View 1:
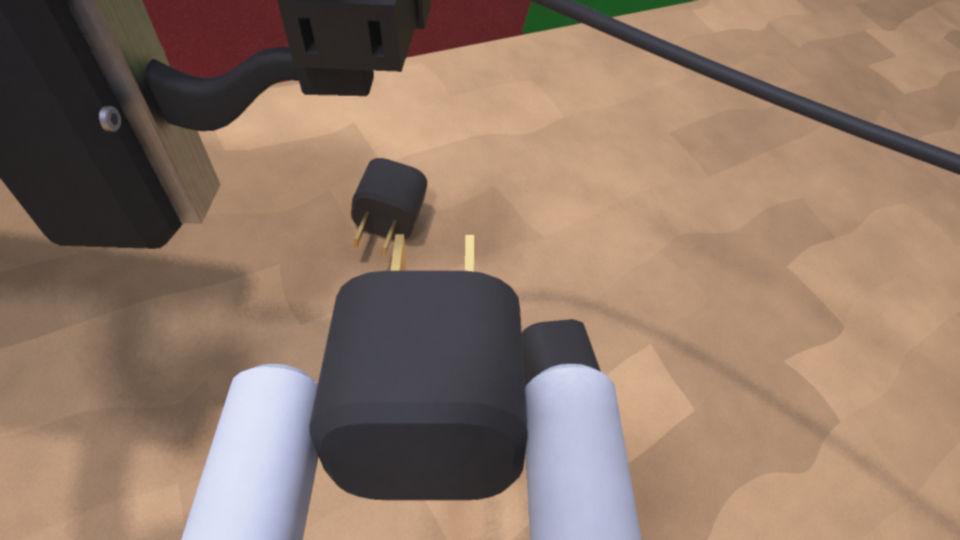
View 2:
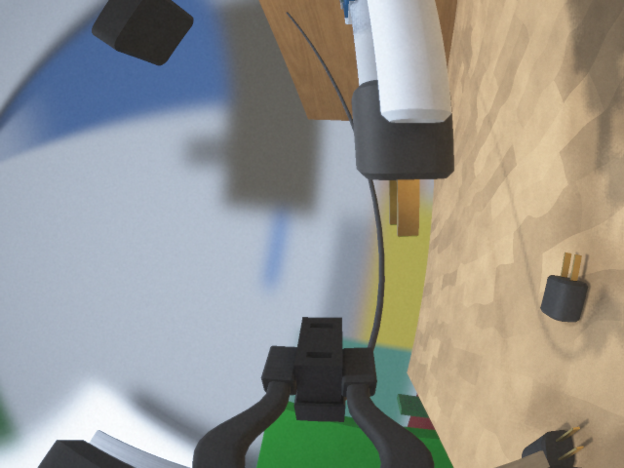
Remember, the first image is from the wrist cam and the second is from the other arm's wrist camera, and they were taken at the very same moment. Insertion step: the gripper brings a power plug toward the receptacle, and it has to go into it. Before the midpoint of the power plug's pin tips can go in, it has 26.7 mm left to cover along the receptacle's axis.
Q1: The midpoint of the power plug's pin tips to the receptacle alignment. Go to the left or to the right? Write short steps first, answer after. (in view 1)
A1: Tip at (435, 245), receptacle at (341, 37)
Gap along the axis ≈ 26.7 mm
Pushed straight in, it lands at (452, 153)
Its miss has a component of 137.8 px to the right
Scale that way ≈ 5.15 px/mm
Offset = 137.8 / 5.15 = 26.8 mm
Final answer: Left
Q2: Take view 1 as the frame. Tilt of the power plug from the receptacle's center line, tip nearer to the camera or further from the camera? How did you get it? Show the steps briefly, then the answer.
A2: If it were straight, the power plug would be seen about 48° from end-on
It's seen about 45° from end-on
Its tail end leans 48 - 45 = 3° nearer to the camera, so its tip points further from the camera
Final answer: Further
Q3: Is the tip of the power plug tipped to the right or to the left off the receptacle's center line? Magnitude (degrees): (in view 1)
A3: 4° left
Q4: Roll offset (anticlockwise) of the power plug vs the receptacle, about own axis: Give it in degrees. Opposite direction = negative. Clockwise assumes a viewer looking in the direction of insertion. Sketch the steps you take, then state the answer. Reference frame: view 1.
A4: Across its tip, its midline runs from (397, 245) to (474, 245)
Matched to the receptacle, that would run from (397, 245) to (474, 245)
So it's rolled about 0°
Final answer: 0
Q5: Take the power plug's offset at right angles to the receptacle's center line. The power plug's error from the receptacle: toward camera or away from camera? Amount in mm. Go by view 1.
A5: Away from camera, 17.7 mm.
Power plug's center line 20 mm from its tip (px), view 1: (429, 332)
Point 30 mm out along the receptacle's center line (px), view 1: (296, 139)
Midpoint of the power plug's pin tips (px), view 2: (403, 230)
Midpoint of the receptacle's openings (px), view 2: (320, 339)
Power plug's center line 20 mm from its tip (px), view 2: (402, 165)
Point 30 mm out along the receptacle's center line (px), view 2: (316, 247)
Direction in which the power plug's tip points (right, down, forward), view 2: [0.08, 0.95, 0.29]
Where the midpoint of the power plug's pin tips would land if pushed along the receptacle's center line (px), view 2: (395, 300)
